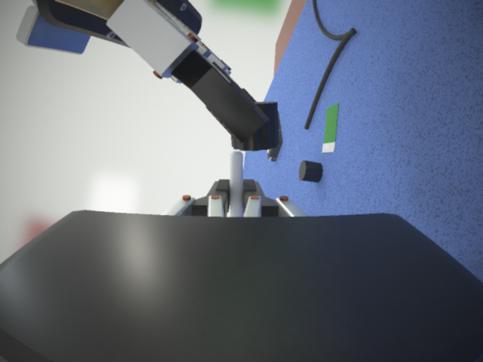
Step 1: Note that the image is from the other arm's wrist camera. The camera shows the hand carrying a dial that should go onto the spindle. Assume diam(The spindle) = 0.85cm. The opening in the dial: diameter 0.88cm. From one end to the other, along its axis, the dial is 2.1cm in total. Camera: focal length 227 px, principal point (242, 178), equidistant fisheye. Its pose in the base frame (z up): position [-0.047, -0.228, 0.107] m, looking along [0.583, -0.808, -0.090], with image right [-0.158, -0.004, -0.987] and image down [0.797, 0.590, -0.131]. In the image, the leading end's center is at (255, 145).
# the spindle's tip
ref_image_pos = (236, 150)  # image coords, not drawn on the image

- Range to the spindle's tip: 14.1 cm
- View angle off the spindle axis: 80°
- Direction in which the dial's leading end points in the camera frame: [0.06, 0.93, 0.37]
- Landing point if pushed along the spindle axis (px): (254, 161)
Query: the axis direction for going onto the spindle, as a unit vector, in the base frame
[0.94, 0.32, -0.14]
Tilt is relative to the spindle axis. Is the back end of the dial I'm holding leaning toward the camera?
Yes.
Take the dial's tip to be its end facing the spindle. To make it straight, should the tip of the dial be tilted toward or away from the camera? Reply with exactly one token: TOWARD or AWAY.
TOWARD
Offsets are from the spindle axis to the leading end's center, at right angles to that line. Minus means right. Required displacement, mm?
10.3 mm
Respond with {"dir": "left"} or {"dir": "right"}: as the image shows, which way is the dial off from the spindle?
{"dir": "right"}
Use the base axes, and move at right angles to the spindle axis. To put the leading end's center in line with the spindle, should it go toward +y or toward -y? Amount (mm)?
Unclear from this view: somewhere between 38.0 mm -y and 23.0 mm -y. A closer look or another angle would help.
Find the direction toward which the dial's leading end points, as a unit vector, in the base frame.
[0.94, 0.25, -0.22]
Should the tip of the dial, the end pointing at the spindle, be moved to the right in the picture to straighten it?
No
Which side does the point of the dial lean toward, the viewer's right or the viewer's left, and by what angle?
The viewer's right, 4°
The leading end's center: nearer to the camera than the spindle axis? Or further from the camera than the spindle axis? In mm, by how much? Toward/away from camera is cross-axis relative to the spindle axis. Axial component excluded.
Hard to tell from this view: somewhere between 35.0 mm nearer and 20.0 mm nearer. A closer look or another angle would help.
